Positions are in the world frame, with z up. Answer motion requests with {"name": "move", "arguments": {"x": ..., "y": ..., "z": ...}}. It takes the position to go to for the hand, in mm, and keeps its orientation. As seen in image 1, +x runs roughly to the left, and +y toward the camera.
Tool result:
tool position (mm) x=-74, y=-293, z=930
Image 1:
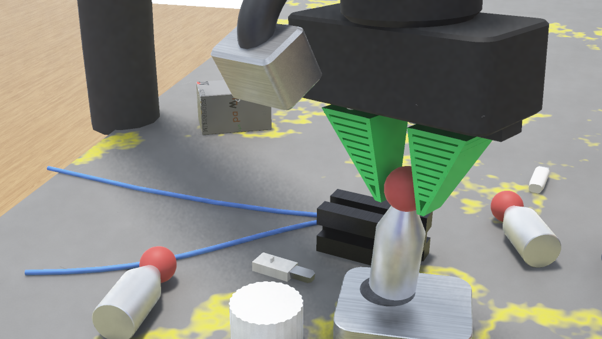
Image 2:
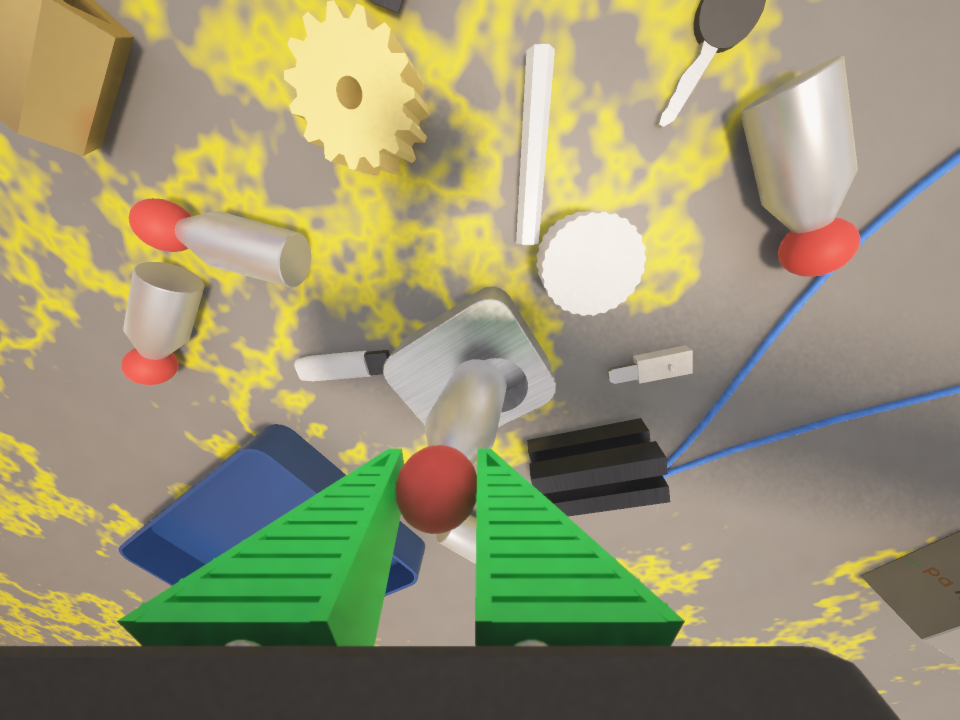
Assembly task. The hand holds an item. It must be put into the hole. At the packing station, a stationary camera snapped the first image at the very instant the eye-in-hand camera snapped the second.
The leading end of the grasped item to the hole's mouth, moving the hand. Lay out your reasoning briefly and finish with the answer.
Now at x=-74, y=-293, z=930
Move by x=2, y=-9, z=-9
x: -74 + 2 = -72
y: -293 - 9 = -302
z: 930 - 9 = 921
=> {"name": "move", "arguments": {"x": -72, "y": -302, "z": 921}}
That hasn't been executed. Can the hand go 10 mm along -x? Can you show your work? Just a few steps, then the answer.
Now at x=-74, y=-293, z=930
Move by x=-10, y=0, z=0
x: -74 - 10 = -84
y: -293 + 0 = -293
z: 930 + 0 = 930
=> {"name": "move", "arguments": {"x": -84, "y": -293, "z": 930}}
